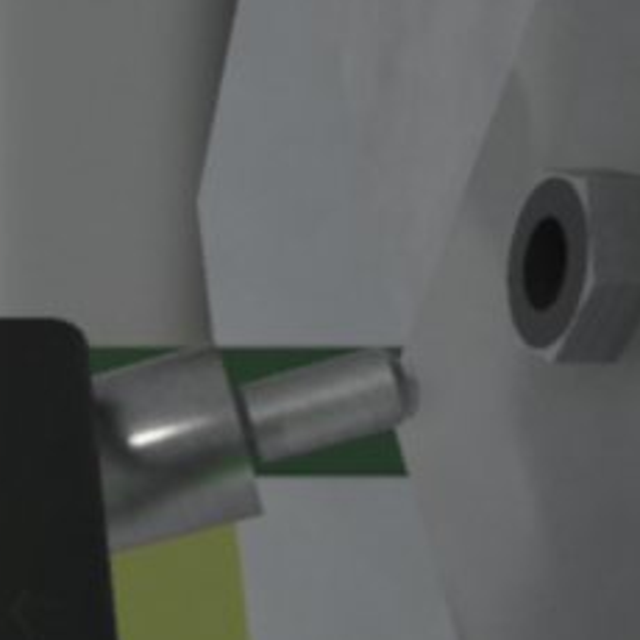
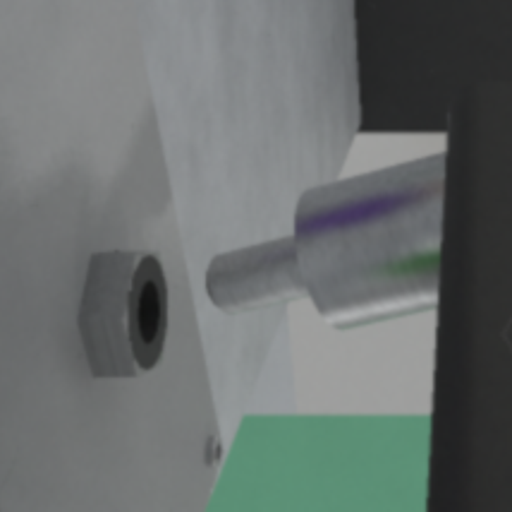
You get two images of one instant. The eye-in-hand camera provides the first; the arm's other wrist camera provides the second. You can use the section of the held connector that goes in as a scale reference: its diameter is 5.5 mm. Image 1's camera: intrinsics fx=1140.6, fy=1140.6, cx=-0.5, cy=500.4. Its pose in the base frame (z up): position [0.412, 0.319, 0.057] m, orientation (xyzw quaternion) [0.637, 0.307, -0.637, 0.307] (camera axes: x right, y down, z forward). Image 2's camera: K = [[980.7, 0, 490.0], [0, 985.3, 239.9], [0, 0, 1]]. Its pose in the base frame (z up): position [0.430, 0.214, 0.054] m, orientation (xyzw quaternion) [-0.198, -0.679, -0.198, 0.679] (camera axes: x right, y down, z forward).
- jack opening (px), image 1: (545, 264)
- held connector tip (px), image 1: (402, 381)
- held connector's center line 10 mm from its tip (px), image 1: (253, 423)
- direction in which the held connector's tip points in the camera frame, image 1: [0.94, -0.26, -0.20]
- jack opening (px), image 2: (148, 312)
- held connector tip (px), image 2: (217, 286)
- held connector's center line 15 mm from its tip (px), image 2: (372, 247)
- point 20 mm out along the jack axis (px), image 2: (357, 312)
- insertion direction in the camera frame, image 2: [-1.00, 0.00, 0.00]
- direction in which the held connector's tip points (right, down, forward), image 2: [-0.94, 0.23, 0.24]
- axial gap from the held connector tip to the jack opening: 9 mm
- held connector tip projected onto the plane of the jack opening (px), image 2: (120, 286)
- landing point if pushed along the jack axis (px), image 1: (530, 381)

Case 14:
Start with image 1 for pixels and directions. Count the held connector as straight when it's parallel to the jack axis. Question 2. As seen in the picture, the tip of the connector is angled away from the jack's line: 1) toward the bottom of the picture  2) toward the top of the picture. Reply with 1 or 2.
2

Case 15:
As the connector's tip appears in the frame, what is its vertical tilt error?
Tip tilted up

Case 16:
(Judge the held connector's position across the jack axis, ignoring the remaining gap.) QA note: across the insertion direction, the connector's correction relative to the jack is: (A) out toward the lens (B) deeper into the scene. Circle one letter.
A

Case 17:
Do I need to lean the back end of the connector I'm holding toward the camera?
Yes.

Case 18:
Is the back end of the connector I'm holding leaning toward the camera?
No.
